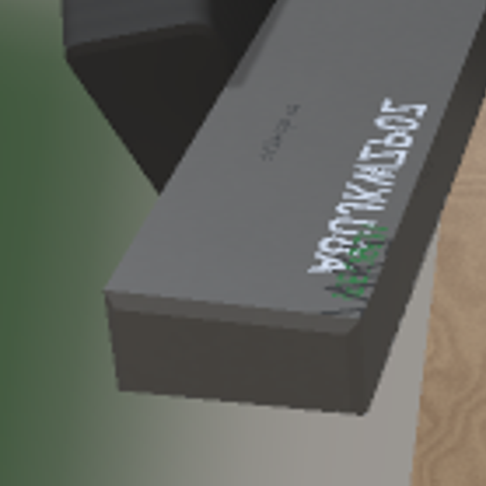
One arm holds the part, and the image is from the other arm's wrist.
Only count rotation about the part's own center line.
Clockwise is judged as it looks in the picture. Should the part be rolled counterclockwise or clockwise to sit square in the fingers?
Counterclockwise

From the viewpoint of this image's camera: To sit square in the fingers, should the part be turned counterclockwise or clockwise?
Counterclockwise

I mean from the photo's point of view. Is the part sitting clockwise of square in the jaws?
Yes
